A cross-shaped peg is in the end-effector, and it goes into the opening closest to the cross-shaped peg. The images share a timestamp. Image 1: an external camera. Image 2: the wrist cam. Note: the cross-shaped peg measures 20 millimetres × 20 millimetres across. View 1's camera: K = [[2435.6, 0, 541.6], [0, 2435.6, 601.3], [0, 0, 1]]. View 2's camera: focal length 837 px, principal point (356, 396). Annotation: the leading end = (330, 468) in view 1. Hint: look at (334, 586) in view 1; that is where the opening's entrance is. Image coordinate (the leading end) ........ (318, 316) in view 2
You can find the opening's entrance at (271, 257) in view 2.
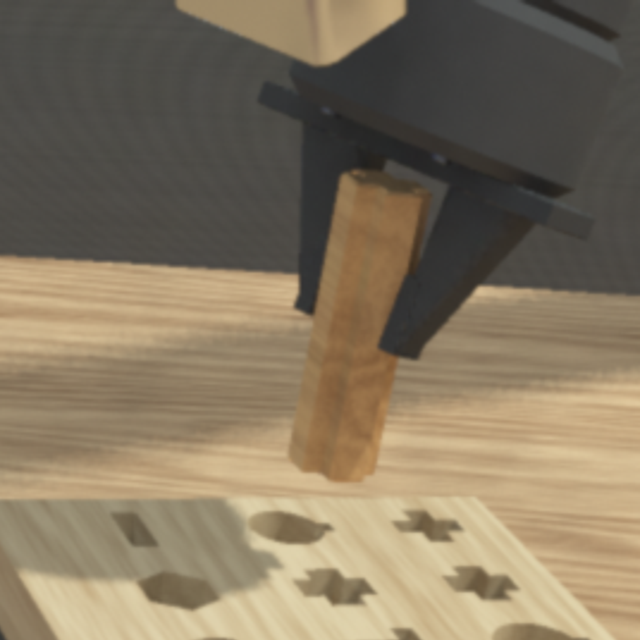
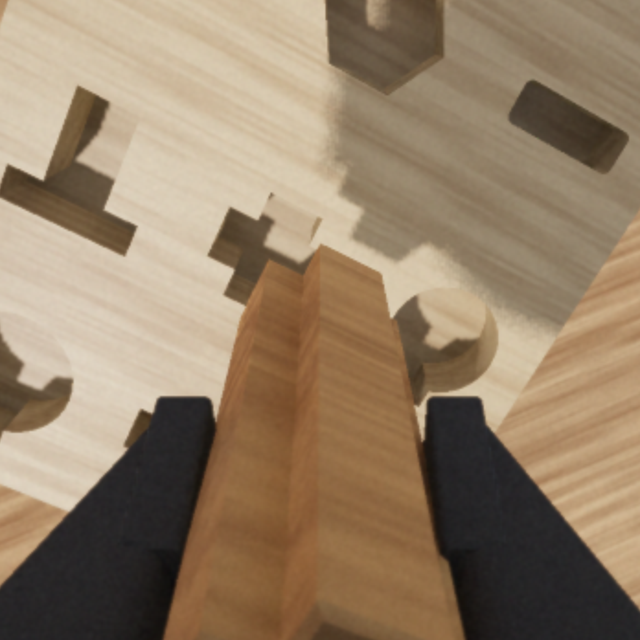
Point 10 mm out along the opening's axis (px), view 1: (341, 551)

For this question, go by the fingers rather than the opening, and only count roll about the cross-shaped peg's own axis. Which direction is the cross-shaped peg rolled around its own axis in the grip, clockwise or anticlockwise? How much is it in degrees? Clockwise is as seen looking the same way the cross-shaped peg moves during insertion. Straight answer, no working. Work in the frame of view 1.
Clockwise, 28 degrees
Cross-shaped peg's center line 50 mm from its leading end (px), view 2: (316, 521)
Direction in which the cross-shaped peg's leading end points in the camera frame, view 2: [-0.04, -0.45, 0.89]
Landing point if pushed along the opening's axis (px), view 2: (323, 263)
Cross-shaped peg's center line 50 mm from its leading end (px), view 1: (368, 277)

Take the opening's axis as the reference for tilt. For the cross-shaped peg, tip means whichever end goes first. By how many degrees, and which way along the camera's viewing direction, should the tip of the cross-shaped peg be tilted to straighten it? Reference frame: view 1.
3° away from the camera

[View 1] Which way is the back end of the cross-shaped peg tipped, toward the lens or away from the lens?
Away from the lens
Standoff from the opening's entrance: 29.3 mm

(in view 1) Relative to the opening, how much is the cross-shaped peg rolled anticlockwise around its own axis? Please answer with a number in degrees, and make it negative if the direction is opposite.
0
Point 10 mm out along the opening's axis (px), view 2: (267, 273)
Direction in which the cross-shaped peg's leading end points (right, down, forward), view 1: [-0.22, 0.91, 0.36]

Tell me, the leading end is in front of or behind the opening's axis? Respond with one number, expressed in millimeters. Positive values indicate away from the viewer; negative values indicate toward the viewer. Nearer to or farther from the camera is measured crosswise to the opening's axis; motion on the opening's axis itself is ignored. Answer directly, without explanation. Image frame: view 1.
6.1

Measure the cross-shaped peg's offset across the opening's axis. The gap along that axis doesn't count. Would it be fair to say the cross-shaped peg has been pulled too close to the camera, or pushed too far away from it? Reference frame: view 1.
pushed
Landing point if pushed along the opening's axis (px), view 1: (310, 572)

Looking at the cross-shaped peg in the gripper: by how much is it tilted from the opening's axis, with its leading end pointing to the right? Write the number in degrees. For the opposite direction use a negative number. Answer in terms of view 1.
-1

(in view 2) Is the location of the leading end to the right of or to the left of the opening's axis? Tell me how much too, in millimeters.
Right, 9.0 mm

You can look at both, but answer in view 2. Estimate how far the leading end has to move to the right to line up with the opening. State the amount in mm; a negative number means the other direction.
-9.0

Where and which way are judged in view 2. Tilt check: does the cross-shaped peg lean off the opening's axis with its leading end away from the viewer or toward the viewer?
Toward
